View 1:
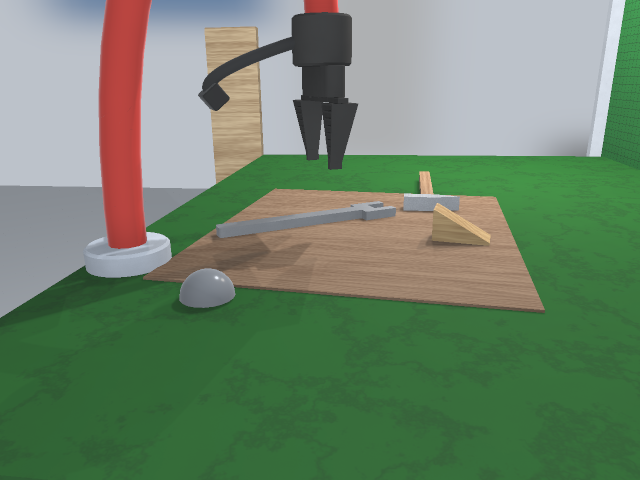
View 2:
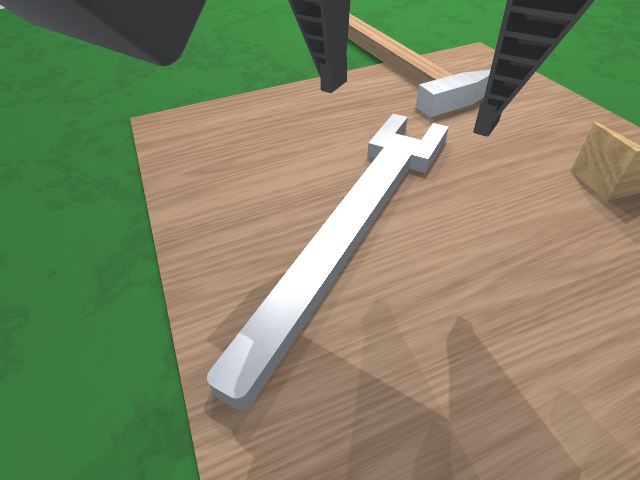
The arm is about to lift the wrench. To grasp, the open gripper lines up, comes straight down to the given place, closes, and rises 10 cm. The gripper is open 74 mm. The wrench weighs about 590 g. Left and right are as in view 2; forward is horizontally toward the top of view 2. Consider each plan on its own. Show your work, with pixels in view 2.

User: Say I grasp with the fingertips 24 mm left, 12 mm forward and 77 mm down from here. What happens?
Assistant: Open fingertips: (303, 189) and (403, 229)
Their height above the table: 6 mm
Way in: clear.
The fingers overlap it by 6 mm from their tips.
Width at the pads: 21 mm
Once gripped, the pads press on it head-on.
Weight: about 590 g
Center of mass: (358, 211), 0 mm horizontally from the middle of where it's gripped
The pads can hold that.
Answer: It's held firmly, and lifts cleanly.

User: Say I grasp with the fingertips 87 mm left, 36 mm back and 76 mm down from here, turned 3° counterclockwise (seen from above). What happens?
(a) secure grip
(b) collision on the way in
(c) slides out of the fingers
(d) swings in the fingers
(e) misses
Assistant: Open fingertips: (194, 243) and (297, 291)
Their height above the table: 7 mm
Way in: a finger hits the wrench at (290, 297).
Answer: b

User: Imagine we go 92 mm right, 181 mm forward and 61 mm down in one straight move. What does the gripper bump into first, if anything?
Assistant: Path of the gripper's tip: (403, 104) to (470, 66)
Height above the table: 84 mm to 23 mm
Nothing is in the way.
Answer: Nothing
